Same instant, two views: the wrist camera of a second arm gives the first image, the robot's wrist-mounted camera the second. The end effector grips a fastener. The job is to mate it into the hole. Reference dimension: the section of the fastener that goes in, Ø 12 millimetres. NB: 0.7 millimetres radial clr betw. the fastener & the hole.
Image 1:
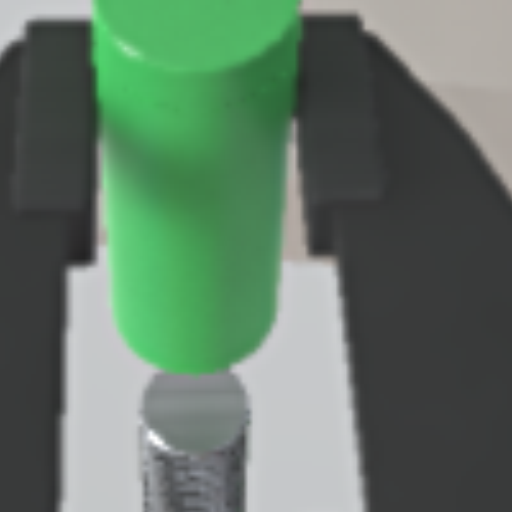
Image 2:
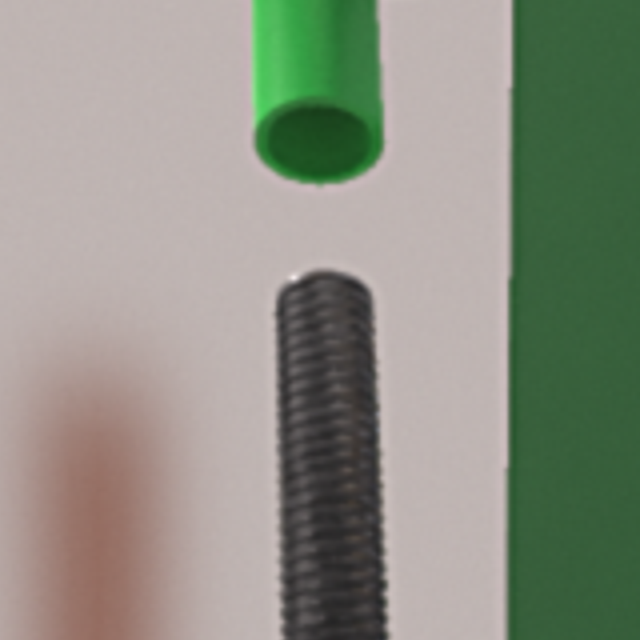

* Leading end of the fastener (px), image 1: (194, 405)
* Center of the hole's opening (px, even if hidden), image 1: (195, 299)
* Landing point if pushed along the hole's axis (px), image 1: (195, 299)
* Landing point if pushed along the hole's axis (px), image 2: (319, 142)
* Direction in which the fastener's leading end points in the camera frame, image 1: [0.07, -0.62, -0.78]
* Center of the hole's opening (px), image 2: (319, 142)
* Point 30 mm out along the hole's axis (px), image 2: (326, 349)
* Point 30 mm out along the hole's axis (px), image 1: (194, 435)
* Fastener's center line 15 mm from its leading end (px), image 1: (194, 465)
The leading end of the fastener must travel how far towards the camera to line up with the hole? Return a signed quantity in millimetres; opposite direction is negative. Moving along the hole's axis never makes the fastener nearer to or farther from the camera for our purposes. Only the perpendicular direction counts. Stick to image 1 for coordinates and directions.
0
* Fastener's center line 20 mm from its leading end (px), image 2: (329, 445)
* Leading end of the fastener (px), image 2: (324, 297)
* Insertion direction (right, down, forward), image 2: [-0.06, -0.93, 0.37]
